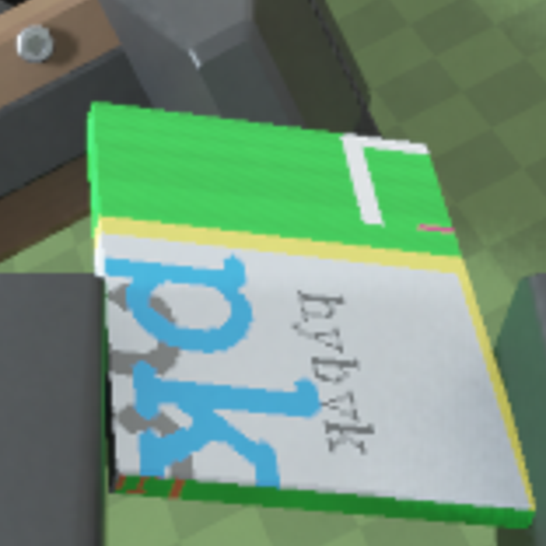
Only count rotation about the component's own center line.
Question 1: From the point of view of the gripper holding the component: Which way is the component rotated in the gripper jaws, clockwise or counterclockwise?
Clockwise
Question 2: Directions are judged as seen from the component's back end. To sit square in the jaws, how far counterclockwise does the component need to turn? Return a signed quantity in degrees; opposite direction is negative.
12
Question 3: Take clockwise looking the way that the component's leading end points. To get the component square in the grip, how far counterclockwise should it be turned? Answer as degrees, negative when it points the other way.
12
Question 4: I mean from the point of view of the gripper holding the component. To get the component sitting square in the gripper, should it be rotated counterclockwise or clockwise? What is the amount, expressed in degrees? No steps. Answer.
Counterclockwise, 12 degrees
